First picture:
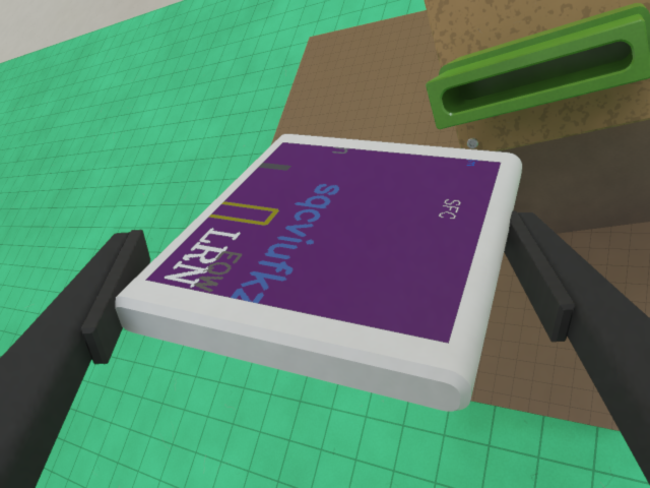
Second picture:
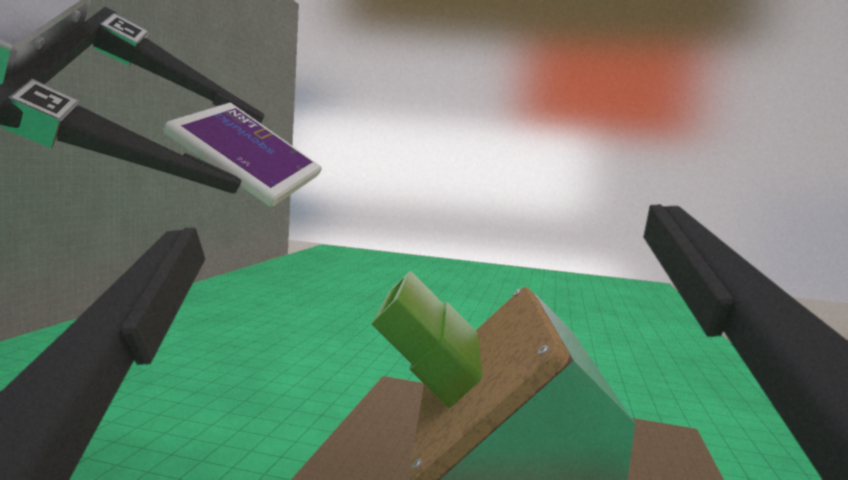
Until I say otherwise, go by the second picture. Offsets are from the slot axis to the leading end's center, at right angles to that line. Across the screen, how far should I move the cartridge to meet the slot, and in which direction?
4.7 mm to the left

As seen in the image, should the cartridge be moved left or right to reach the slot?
Left

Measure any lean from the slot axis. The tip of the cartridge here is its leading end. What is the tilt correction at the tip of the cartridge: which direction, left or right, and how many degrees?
Left, 10°

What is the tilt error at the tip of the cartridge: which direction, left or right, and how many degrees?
Right, 10°

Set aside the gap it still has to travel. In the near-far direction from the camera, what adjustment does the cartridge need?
Move it nearer the camera.

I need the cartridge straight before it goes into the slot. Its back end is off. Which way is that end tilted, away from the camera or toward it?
Away from the camera.

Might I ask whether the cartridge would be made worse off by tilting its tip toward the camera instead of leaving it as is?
Yes

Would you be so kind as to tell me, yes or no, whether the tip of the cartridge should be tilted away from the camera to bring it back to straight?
Yes
